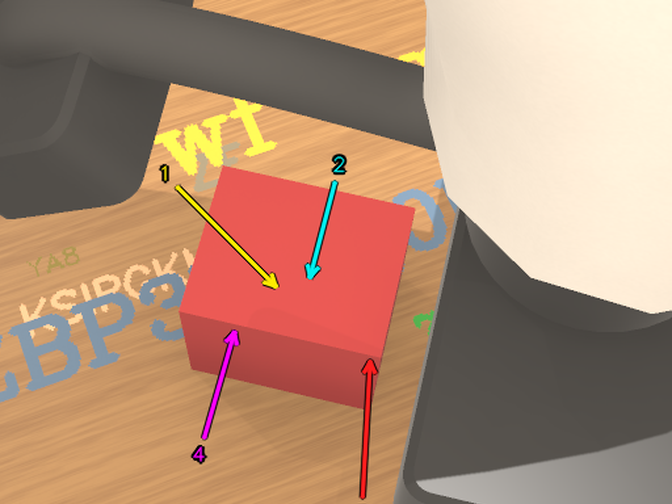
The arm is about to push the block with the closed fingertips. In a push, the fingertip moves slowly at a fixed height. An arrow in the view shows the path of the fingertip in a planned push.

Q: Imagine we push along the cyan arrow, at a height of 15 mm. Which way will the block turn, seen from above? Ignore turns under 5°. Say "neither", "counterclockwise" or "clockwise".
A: neither
